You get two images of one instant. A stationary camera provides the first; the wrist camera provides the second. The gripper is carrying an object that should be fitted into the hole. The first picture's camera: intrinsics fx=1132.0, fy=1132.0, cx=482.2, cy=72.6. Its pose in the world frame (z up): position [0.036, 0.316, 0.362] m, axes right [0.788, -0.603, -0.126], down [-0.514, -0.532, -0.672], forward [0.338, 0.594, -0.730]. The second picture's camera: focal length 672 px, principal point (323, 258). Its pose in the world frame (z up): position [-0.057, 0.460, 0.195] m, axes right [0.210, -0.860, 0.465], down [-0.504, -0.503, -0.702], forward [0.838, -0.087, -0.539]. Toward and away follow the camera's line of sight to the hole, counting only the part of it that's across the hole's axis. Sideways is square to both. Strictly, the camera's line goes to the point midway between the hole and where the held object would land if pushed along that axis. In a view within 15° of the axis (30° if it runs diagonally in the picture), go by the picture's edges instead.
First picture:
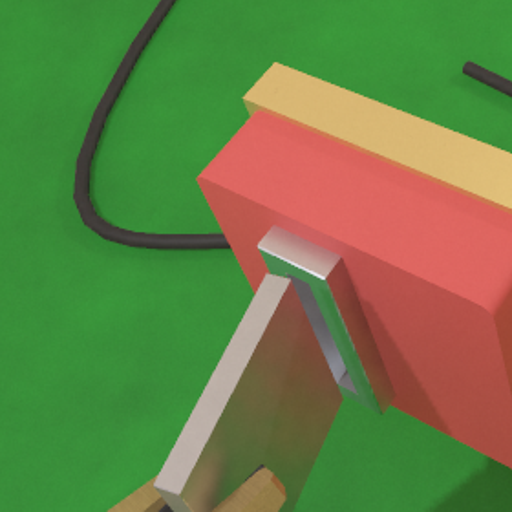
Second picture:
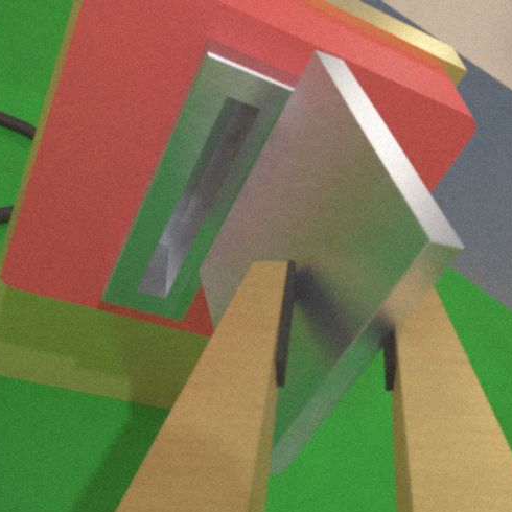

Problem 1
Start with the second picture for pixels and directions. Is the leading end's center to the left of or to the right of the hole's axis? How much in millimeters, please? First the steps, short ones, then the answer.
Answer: Leading end at (263, 174), hole at (192, 208)
Gap along the axis ≈ 9.1 mm
Pushed straight in, it lands at (261, 150)
Its miss has a component of 69.9 px right
Scale that way ≈ 4.67 px/mm
Offset = 69.9 / 4.67 = 15.0 mm
Answer: 15.0 mm right
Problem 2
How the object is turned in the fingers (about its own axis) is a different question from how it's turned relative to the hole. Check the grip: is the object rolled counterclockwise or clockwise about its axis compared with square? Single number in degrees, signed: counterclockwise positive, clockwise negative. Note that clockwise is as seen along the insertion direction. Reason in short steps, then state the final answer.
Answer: Across its leading end, its midline runs from (250, 171) to (276, 178)
Square in the fingers, that would run from (248, 177) to (278, 172)
So it's rolled about 29° clockwise
Answer: -29
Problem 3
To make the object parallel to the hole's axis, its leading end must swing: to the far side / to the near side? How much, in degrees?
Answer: 4° to the far side
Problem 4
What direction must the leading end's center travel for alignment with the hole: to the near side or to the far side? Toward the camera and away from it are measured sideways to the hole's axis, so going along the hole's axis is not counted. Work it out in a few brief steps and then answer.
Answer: The second picture: leading end at (263, 174), hole at (192, 208)
The first picture: leading end at (308, 339), hole at (323, 337)
Let g be the gap along the axis, d the offset away from the second picture's camera, and s the offset to the right in the second picture
s ≈ 14.9 mm
In the second picture it looks -7.4 mm out along the axis: 0.6 g + 0.8 d - 0.07 s = -7.4
In the first picture it looks 2.6 mm out along the axis: 0.96 g + 0.18 d - 0.23 s = 2.6
Solving: g = 9.0 mm, d = -14.7 mm
Answer: Far side
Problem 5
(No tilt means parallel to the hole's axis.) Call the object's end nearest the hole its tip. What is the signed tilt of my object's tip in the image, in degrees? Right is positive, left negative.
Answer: -11°
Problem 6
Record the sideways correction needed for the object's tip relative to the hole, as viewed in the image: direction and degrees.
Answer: Right, 11°
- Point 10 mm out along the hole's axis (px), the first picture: (300, 369)
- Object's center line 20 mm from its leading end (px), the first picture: (271, 415)
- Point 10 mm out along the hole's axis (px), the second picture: (191, 236)
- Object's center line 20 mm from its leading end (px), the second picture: (290, 242)
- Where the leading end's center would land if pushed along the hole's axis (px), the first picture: (330, 309)
